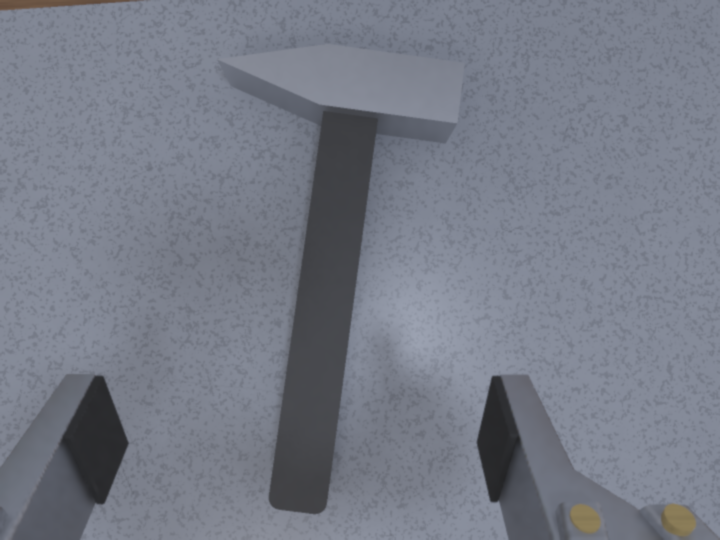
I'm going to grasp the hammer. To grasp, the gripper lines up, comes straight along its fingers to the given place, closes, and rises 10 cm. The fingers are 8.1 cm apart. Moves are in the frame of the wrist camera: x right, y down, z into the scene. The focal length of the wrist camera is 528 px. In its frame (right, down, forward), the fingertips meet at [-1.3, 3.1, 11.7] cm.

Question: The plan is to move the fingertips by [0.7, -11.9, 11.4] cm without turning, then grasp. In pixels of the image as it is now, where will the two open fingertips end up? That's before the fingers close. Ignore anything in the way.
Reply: [254, 68] and [438, 71]

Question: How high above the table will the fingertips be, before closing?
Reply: 3.4 cm

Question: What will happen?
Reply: A finger hits the hammer on the way in.
